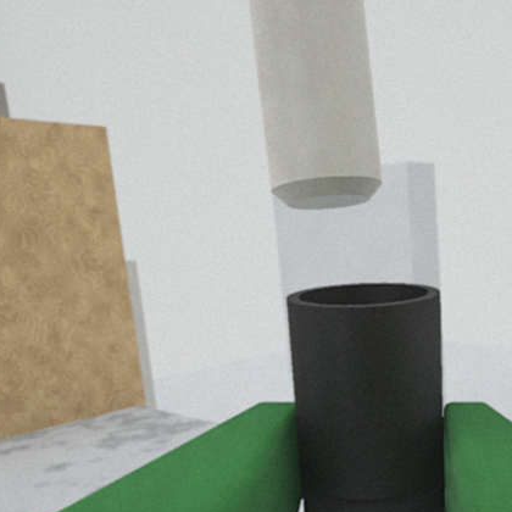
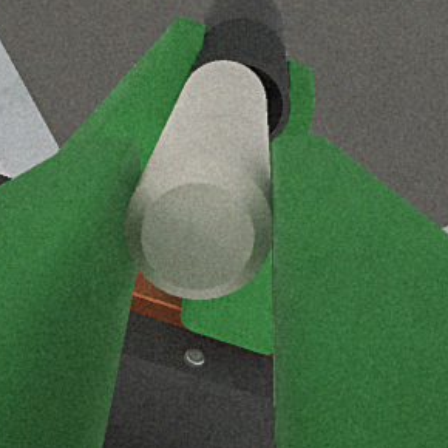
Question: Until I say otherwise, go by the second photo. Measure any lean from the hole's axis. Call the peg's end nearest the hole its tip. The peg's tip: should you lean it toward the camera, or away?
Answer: toward
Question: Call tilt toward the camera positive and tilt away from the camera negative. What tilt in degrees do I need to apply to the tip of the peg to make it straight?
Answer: +10°
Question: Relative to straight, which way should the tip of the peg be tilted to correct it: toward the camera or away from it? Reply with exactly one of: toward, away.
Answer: toward
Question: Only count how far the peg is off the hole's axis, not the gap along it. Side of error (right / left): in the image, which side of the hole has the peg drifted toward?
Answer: Left
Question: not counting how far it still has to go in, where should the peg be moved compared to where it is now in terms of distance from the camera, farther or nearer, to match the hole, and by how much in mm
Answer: farther, 6 mm
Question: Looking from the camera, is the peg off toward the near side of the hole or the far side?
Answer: Near side
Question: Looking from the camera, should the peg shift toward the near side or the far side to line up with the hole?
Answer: Far side
